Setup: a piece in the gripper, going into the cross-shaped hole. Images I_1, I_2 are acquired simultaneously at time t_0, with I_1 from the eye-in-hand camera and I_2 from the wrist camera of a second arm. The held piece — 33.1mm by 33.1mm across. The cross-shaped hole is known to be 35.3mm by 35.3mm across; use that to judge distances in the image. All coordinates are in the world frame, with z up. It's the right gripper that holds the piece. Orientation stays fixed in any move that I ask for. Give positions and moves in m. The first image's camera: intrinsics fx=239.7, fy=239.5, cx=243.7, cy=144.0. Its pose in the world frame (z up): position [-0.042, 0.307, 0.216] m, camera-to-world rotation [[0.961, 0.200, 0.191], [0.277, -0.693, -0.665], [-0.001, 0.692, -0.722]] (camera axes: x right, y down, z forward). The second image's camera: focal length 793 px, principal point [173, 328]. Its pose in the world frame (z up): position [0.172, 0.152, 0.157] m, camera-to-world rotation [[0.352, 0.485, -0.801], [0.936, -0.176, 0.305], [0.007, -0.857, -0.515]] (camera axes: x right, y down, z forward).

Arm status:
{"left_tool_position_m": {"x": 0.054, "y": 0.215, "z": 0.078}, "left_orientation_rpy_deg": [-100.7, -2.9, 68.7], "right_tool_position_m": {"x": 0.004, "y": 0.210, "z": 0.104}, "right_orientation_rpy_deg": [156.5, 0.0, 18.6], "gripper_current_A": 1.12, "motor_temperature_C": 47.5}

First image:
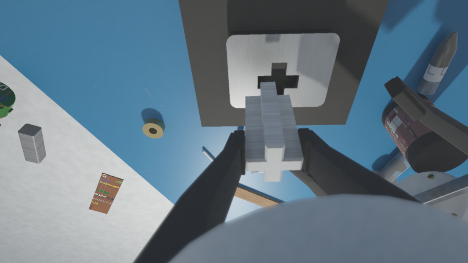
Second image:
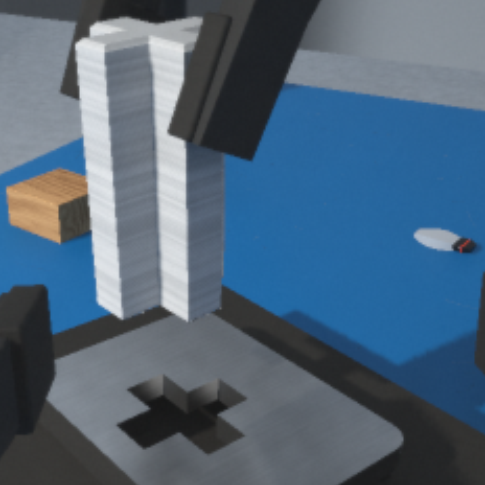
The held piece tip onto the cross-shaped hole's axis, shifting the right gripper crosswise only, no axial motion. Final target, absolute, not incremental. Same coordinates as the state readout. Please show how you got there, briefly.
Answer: Now at {"x": 0.004, "y": 0.210, "z": 0.104}
Move by {"x": 0.011, "y": 0.002, "z": 0.000}
x: 0.004 + 0.011 = 0.015
y: 0.210 + 0.002 = 0.212
z: 0.104 + 0.000 = 0.104
Answer: {"x": 0.015, "y": 0.212, "z": 0.104}
